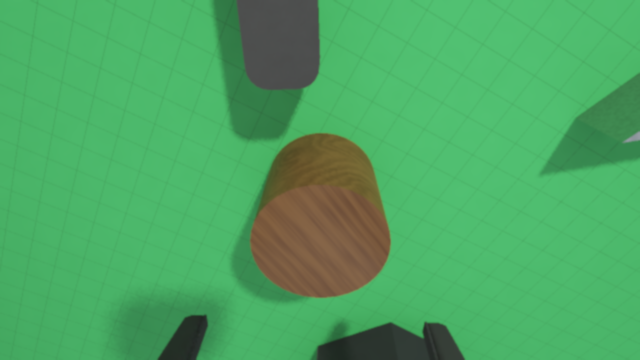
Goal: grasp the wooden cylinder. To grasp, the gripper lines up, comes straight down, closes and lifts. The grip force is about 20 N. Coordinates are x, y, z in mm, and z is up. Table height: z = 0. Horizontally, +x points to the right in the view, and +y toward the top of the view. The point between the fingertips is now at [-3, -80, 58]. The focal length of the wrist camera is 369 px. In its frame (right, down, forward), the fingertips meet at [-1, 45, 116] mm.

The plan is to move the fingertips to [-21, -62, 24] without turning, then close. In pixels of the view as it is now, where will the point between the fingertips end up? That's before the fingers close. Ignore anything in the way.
[267, 214]

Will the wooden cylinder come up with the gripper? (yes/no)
no

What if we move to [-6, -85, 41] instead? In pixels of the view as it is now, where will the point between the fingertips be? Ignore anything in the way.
[308, 293]
